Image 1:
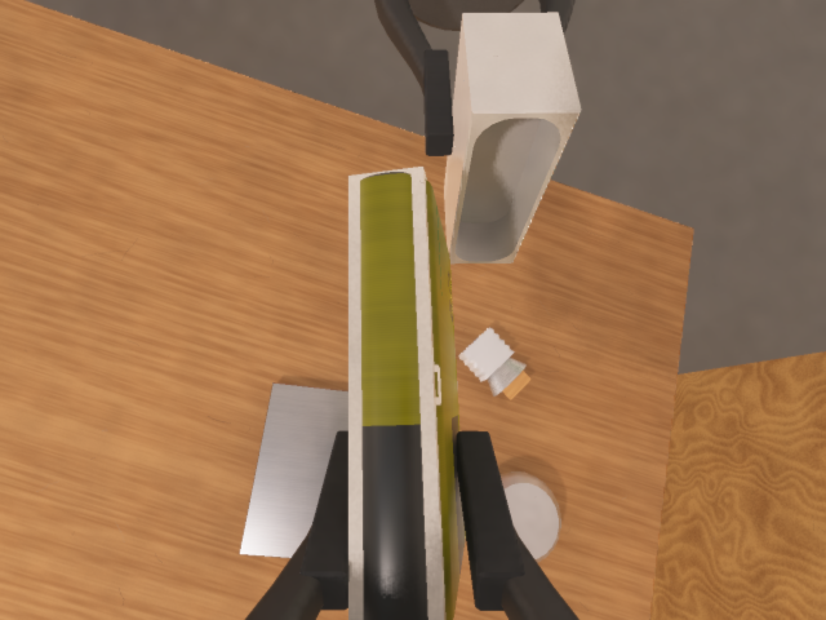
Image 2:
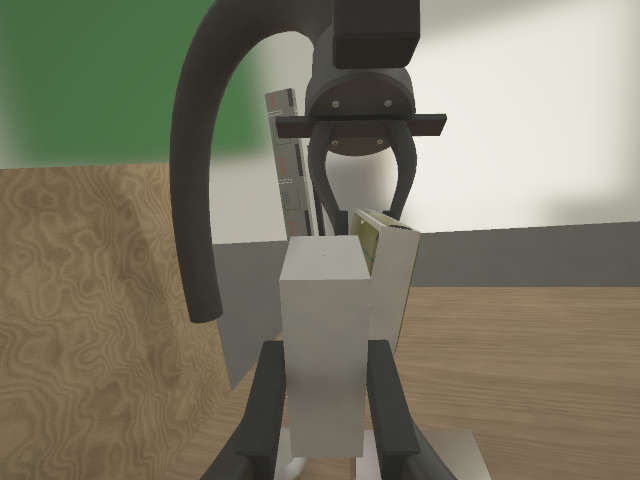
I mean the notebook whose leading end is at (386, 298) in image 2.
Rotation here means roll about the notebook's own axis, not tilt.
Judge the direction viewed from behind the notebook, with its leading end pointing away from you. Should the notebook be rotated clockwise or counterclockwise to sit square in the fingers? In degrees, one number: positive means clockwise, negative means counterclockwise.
10

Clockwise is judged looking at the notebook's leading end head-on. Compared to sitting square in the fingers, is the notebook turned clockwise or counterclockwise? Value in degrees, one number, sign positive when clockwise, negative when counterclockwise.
10

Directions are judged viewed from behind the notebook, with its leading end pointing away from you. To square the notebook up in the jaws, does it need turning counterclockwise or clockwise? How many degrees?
10° clockwise

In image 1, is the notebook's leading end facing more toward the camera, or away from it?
Away
